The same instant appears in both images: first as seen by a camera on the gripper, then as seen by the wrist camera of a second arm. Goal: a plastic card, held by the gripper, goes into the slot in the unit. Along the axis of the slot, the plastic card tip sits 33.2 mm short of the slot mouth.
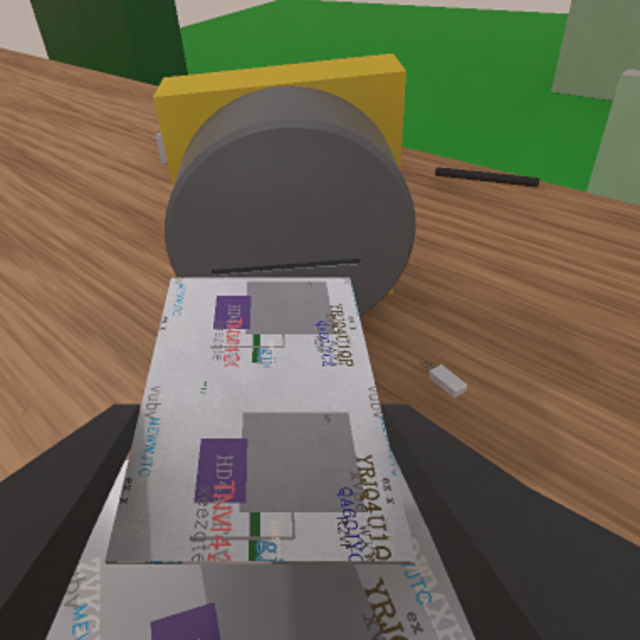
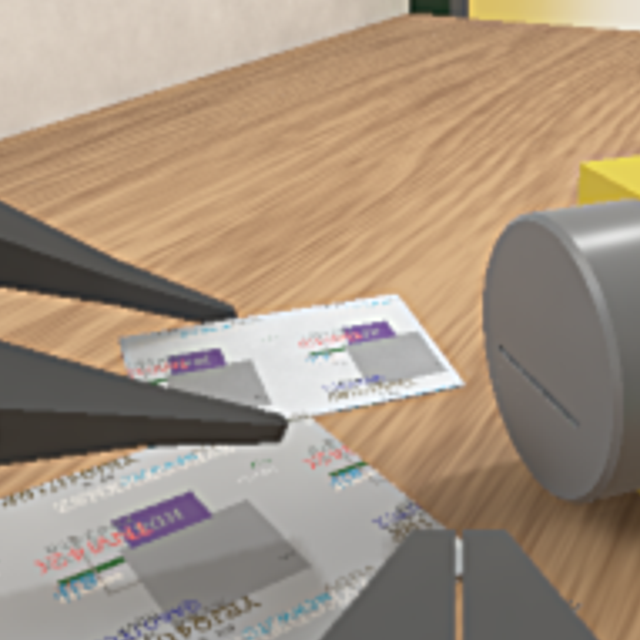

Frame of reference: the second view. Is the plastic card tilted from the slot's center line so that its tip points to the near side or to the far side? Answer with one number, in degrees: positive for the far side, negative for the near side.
1

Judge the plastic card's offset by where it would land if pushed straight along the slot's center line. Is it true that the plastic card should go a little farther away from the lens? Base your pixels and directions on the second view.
Yes

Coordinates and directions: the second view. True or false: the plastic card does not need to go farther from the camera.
False

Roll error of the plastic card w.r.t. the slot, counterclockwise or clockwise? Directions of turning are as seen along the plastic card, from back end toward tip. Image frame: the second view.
Clockwise

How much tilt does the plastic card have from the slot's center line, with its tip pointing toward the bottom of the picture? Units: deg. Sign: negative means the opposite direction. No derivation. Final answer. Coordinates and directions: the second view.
0
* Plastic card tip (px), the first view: [260, 278]
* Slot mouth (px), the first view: [285, 267]
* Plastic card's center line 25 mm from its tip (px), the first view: [260, 333]
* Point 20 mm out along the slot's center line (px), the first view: [286, 300]
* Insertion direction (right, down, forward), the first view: [0.01, -0.61, 0.79]
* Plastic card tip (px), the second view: [428, 337]
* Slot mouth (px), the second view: [535, 383]
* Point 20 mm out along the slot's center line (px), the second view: [477, 395]
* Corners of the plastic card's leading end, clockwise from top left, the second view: [399, 296], [463, 381], [463, 384], [399, 298]
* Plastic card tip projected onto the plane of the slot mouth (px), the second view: [528, 319]
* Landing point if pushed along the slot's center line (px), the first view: [261, 223]
